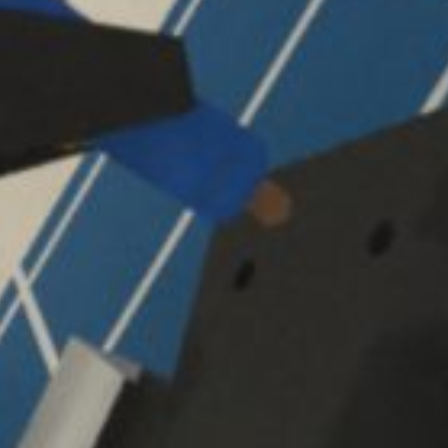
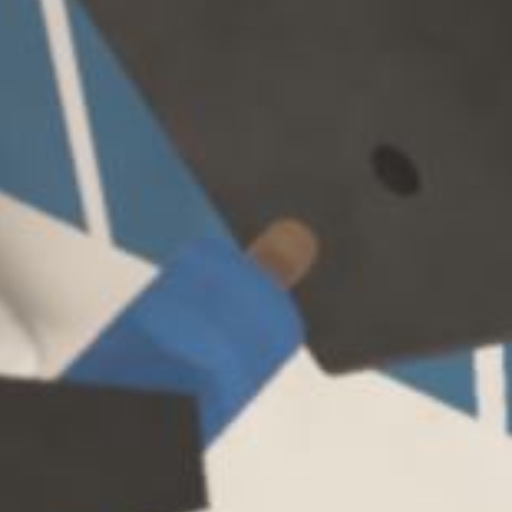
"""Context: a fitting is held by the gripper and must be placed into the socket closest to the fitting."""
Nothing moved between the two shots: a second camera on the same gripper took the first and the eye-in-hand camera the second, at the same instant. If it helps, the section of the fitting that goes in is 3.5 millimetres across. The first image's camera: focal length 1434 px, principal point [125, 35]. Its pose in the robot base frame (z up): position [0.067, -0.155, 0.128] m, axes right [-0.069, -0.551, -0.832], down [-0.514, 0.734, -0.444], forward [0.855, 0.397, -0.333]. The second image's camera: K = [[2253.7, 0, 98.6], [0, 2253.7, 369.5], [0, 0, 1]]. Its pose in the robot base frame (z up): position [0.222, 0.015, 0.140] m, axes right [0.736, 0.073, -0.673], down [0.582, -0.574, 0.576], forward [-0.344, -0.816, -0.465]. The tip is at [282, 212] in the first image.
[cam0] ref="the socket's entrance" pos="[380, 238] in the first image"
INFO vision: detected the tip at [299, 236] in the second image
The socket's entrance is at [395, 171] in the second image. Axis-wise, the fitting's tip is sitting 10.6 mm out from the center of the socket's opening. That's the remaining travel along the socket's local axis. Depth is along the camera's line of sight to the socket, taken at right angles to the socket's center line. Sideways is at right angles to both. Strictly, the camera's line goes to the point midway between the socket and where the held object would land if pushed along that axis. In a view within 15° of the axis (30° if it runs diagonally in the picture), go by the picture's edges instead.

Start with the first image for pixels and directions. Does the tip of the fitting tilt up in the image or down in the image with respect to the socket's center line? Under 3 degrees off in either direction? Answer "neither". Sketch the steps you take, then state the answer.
Tip at [282, 212]
10 mm back along its center line: [205, 160]
If it were straight, that would be at [199, 170]
The difference has a component of 11.6 px up in the image
At about 10.43 px/mm, that's 11.6 / 10.43 = 1.1 mm
Its tail end leans asin(1.1 / 10) = 6° that way, so its tip points down in the image
Final answer: Down

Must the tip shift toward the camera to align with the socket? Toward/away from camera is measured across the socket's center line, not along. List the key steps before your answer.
The first image: tip at [282, 212], socket at [380, 238]
The second image: tip at [299, 236], socket at [395, 171]
Let g be the gap along the axis, d the offset away from the first image's camera, and s the offset downward in the first image
s ≈ 2.1 mm
In the first image it looks 9.6 mm out along the axis: 0.85 g + 0.53 d = 9.6
In the second image it looks 7.1 mm out along the axis: 0.8 g - 0.45 d - 0.39 s = 7.1
Solving: g = 10.6 mm, d = 1.2 mm
Final answer: Yes
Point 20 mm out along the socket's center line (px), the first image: [219, 155]
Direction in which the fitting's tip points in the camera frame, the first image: [0.78, 0.54, 0.32]
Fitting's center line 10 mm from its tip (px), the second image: [201, 339]
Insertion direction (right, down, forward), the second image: [0.67, -0.58, 0.47]
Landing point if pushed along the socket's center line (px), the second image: [402, 147]
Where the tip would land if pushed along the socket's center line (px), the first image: [366, 254]

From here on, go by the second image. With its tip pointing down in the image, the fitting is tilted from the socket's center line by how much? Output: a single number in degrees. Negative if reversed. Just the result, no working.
-5

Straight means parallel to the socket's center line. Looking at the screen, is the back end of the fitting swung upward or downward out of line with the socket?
downward
